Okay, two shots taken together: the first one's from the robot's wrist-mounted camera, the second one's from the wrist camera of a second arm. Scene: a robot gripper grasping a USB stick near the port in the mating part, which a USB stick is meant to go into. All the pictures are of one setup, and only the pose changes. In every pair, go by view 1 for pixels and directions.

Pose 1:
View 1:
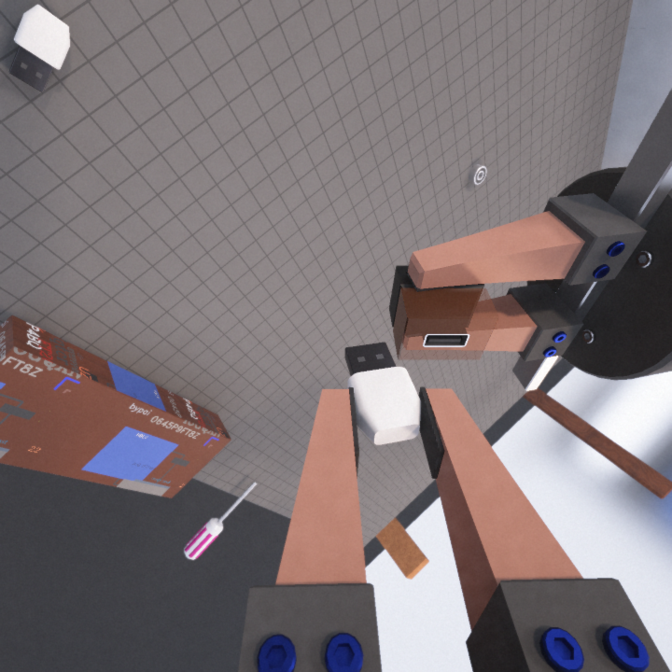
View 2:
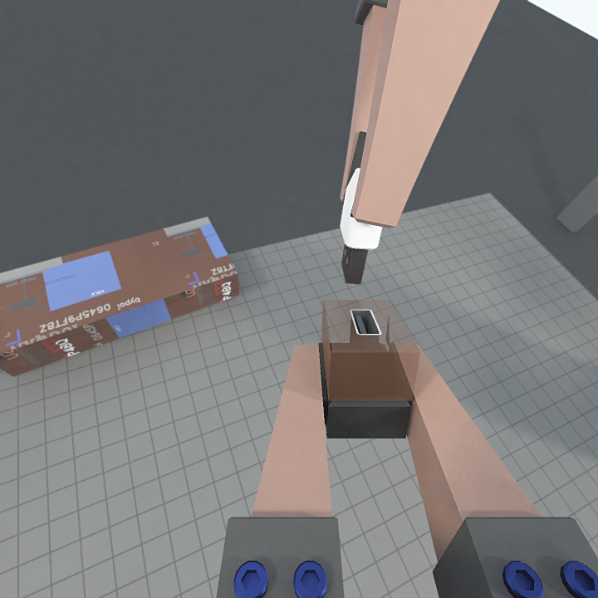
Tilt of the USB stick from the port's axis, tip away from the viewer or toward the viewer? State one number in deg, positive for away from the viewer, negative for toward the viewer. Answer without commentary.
+2

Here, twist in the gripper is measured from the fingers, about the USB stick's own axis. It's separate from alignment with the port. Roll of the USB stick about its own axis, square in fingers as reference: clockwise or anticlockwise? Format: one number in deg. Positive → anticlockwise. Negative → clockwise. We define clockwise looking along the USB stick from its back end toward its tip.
+1

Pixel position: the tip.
(365, 349)

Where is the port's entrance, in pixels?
(446, 340)

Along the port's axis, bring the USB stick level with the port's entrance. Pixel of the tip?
(364, 341)

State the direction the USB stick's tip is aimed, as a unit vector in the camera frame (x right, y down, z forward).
[-0.20, -0.65, 0.73]

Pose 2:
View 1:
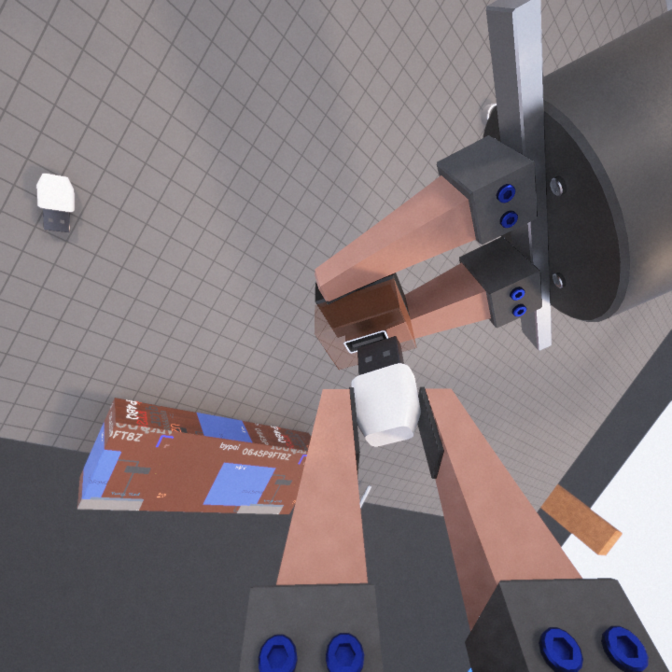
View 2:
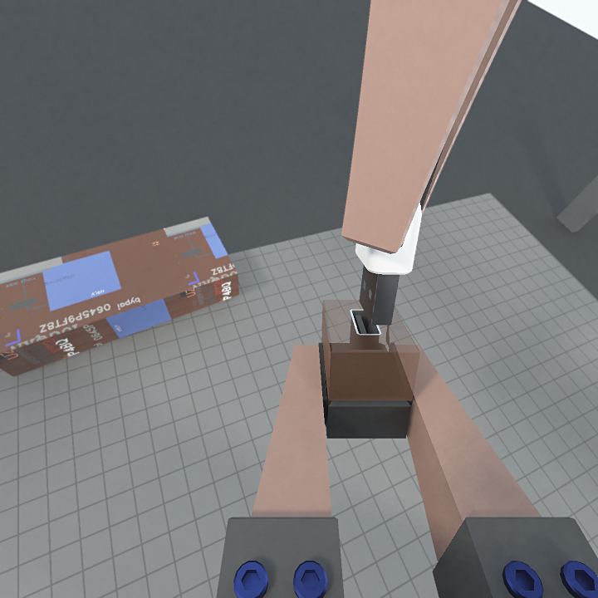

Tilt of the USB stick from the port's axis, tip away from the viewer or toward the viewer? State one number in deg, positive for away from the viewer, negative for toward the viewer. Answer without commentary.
+2

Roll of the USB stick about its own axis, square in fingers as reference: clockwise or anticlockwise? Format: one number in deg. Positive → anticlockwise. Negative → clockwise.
+28

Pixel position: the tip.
(378, 346)

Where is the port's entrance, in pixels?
(366, 342)

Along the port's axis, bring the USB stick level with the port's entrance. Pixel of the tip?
(377, 336)

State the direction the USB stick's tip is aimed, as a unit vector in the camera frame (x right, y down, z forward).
[-0.01, -0.70, 0.71]

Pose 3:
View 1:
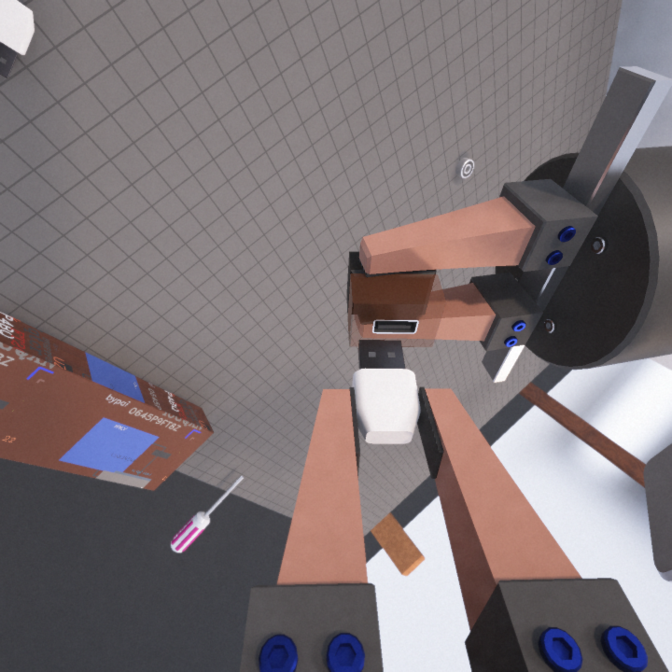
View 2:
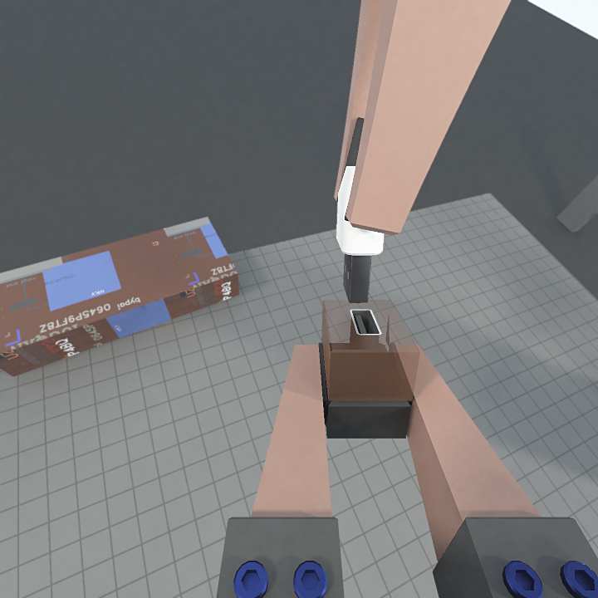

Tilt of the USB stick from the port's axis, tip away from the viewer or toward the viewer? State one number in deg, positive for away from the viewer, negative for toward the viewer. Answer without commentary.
0

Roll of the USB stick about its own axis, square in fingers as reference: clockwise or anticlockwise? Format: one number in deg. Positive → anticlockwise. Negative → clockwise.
0

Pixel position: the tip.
(379, 344)

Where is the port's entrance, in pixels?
(395, 326)

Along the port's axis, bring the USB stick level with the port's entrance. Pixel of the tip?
(377, 331)

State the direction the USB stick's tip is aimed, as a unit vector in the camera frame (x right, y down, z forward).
[0.00, -0.73, 0.68]

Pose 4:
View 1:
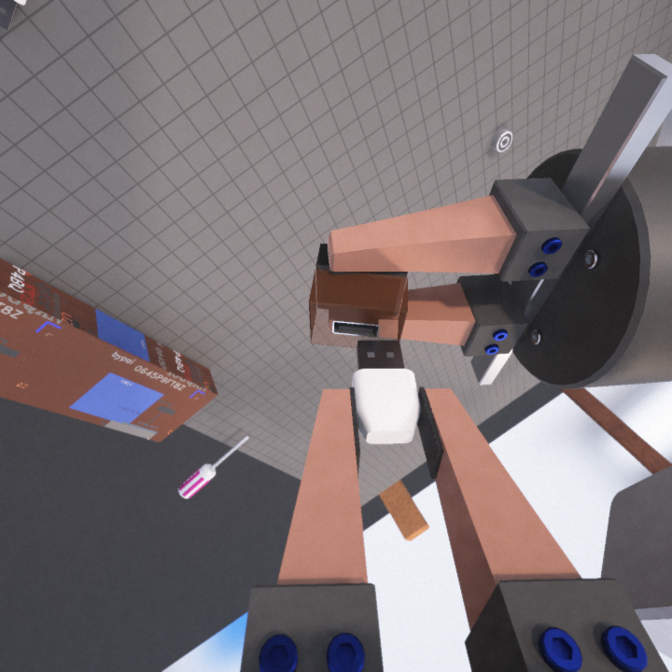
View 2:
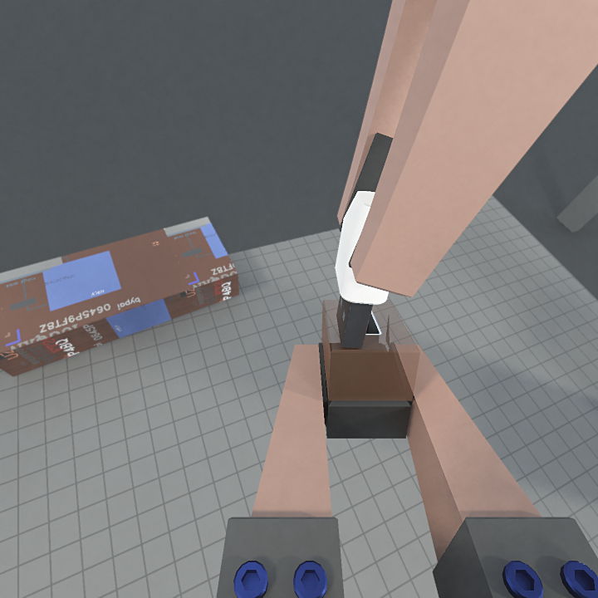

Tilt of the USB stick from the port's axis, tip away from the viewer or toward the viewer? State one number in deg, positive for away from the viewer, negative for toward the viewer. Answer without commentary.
+6

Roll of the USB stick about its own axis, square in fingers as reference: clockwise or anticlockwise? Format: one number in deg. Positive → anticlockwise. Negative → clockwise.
0

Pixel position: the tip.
(377, 345)

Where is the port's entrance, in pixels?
(355, 329)

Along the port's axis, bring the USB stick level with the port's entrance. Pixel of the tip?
(377, 342)

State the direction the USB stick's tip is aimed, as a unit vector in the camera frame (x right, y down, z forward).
[-0.02, -0.73, 0.69]

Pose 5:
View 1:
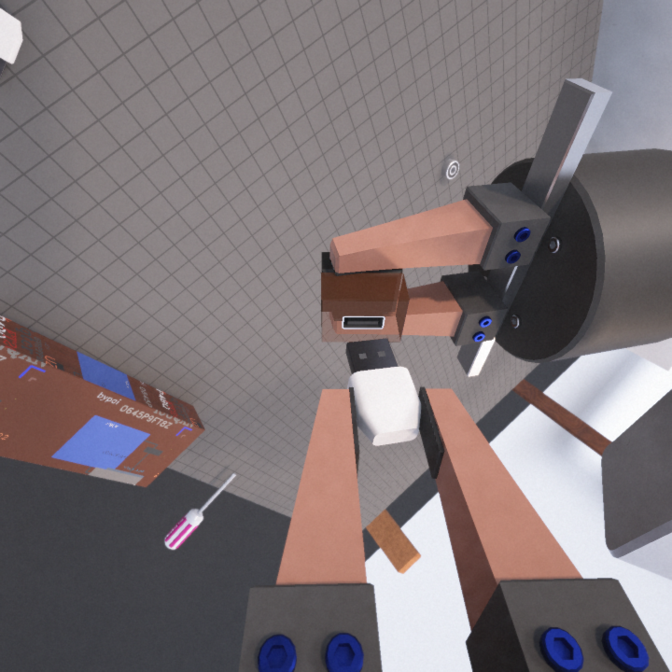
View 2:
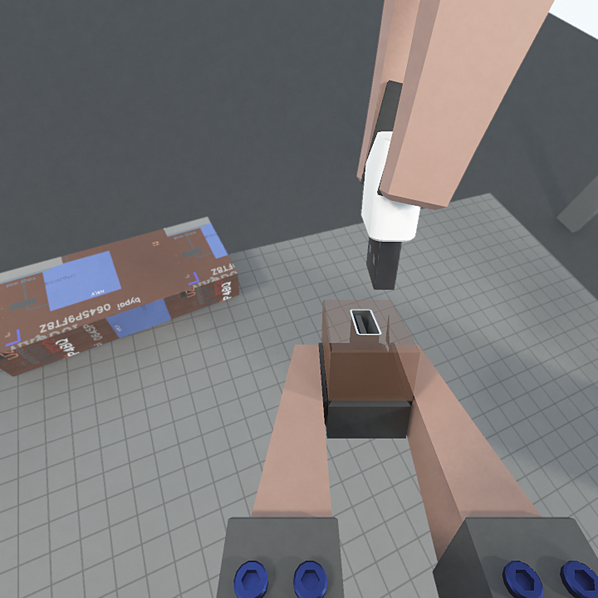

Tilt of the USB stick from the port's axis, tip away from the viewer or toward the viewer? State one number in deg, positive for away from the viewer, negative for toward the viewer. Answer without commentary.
-2

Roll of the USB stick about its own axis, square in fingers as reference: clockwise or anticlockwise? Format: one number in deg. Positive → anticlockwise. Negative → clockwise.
-2

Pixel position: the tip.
(366, 344)

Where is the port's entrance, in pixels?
(363, 322)

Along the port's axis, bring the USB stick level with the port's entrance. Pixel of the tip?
(363, 316)

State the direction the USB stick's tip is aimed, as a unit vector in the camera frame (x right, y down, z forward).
[-0.19, -0.73, 0.66]

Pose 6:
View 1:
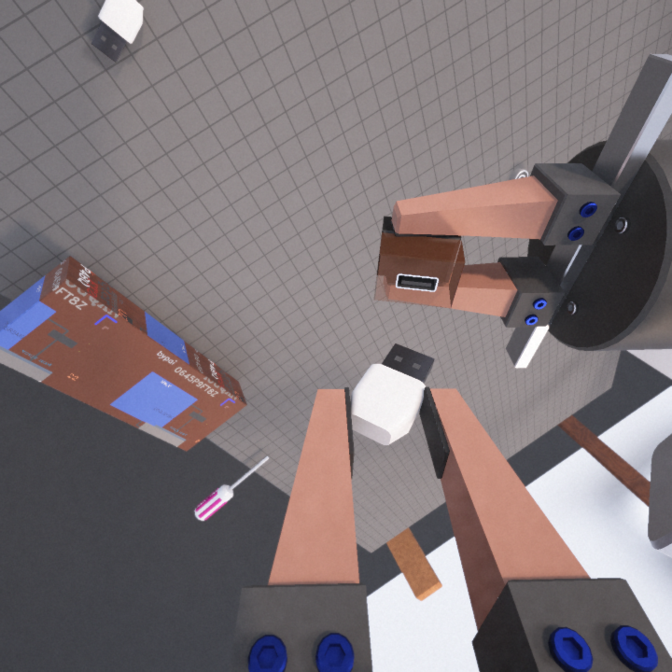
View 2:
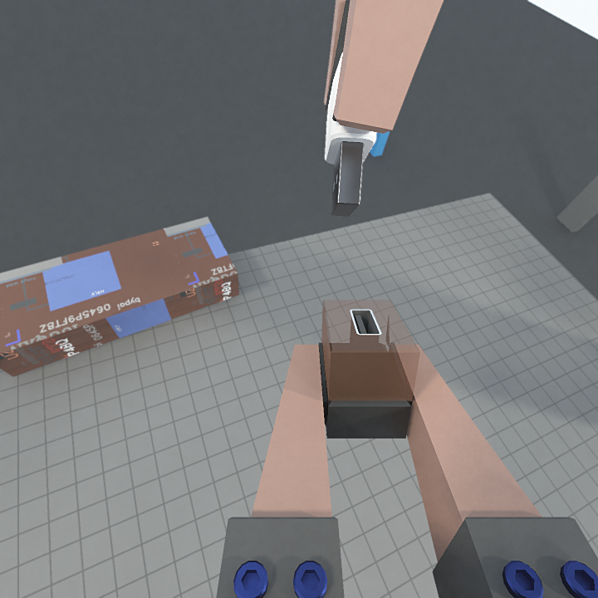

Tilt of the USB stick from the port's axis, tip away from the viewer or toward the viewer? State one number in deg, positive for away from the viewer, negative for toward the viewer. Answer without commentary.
+7

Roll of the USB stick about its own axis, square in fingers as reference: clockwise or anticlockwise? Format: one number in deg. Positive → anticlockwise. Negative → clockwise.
-2

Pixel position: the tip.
(413, 355)

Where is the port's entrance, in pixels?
(416, 282)

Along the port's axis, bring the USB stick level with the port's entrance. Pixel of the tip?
(413, 298)

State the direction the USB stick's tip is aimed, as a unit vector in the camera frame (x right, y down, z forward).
[0.49, -0.56, 0.66]
